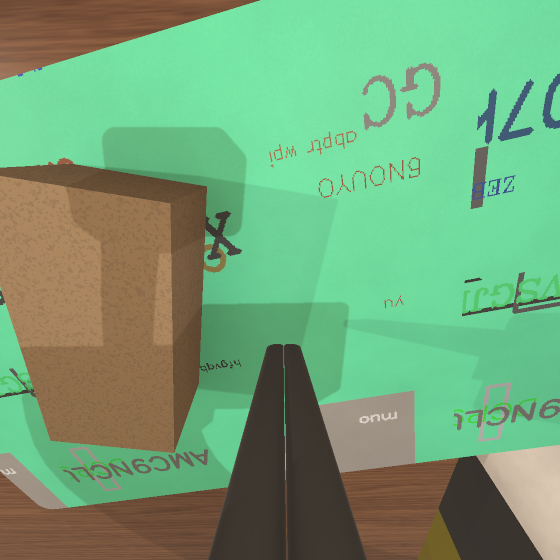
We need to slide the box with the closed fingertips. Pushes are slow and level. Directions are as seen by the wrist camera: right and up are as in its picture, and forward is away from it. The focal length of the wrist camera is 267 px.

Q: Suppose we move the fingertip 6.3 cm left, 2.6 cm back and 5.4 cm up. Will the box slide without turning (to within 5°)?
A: No.

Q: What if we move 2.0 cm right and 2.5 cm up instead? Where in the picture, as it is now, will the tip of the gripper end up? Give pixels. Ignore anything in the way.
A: [333, 285]

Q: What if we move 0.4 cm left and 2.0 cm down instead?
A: [273, 397]

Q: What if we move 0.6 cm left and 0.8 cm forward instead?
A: [269, 343]

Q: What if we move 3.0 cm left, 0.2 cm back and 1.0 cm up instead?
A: [206, 324]

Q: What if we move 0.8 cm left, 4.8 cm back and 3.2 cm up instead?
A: [250, 257]

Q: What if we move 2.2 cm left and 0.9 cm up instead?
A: [228, 325]
